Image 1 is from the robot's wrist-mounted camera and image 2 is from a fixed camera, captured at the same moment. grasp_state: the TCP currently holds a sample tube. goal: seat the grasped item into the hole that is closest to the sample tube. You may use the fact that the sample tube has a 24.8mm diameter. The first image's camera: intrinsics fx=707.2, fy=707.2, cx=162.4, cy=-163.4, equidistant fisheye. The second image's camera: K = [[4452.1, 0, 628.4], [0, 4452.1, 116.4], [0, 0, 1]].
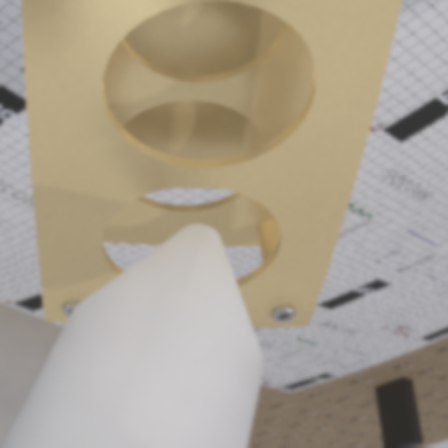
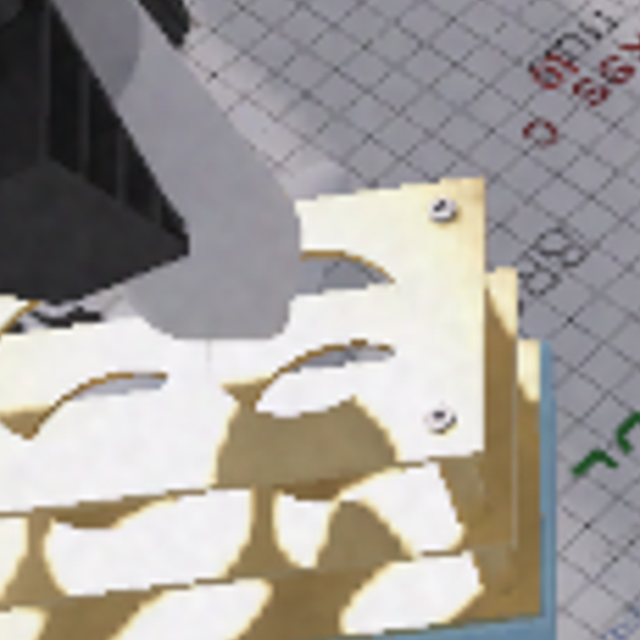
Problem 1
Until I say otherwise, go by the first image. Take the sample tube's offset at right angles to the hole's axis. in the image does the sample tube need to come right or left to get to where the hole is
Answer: left
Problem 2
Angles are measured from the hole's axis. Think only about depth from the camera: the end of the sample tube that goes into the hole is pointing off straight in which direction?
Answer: Away from the camera
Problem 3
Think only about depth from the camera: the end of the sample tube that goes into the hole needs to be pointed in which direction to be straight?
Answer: Toward the camera
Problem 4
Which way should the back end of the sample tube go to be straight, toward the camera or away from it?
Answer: Away from the camera, by 6°.
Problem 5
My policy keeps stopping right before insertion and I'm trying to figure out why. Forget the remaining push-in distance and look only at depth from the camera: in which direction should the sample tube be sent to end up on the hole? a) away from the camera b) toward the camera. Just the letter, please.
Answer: a
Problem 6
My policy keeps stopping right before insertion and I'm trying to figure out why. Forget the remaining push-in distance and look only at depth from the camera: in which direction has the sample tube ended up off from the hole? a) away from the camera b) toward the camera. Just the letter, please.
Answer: b
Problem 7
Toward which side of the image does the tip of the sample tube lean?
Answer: Right
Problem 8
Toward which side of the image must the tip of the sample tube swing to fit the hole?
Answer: Left
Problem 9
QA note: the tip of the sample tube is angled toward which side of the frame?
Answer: Right
